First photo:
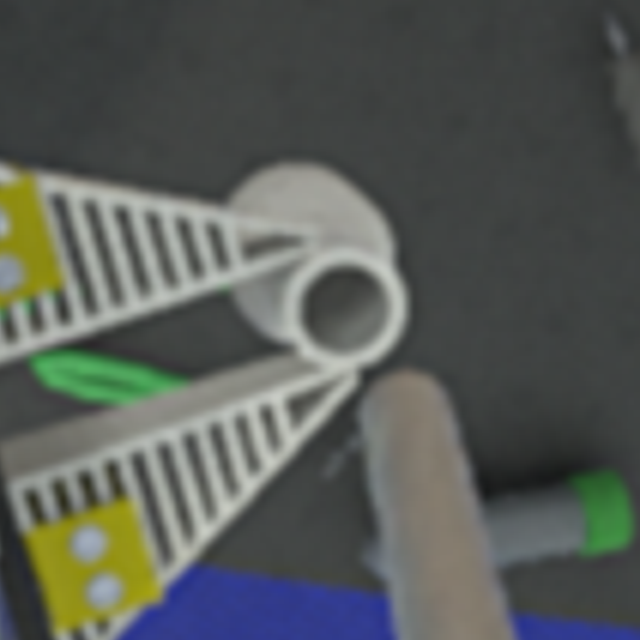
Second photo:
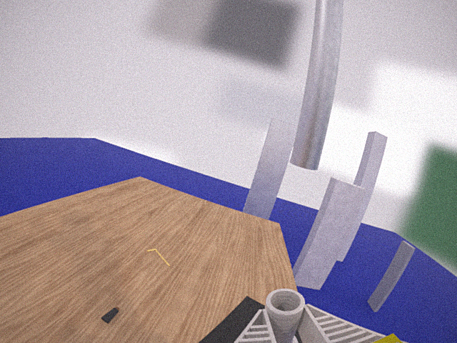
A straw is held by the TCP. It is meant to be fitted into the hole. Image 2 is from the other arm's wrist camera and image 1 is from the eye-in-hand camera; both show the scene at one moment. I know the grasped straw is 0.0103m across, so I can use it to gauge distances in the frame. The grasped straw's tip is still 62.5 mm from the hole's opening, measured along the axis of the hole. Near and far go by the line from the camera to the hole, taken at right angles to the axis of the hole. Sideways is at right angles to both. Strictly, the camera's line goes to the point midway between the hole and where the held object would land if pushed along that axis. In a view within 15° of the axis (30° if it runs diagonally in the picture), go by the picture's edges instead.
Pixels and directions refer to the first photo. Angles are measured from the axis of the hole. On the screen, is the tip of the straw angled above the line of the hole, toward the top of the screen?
Yes
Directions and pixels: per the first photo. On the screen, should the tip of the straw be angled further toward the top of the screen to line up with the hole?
No
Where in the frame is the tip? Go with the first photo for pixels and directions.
(404, 413)
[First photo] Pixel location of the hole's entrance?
(345, 309)
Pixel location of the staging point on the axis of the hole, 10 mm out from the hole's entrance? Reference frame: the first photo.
(354, 322)
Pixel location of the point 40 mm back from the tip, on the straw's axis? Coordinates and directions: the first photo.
(446, 598)
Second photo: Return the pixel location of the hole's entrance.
(285, 300)
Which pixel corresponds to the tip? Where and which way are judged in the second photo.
(303, 165)
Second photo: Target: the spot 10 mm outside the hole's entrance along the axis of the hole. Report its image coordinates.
(288, 285)
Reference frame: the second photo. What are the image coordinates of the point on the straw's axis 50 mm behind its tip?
(327, 29)
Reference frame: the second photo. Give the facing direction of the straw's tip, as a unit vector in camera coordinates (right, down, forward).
[-0.17, 0.95, 0.27]
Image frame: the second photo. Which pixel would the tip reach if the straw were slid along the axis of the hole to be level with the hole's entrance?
(285, 303)
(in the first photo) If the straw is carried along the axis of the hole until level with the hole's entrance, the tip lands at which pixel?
(333, 309)
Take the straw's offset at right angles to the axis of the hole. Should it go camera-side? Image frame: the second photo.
No.
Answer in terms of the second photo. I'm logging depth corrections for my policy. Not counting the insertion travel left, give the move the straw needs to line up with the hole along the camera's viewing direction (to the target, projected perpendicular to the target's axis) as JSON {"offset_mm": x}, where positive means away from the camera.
{"offset_mm": 1.8}
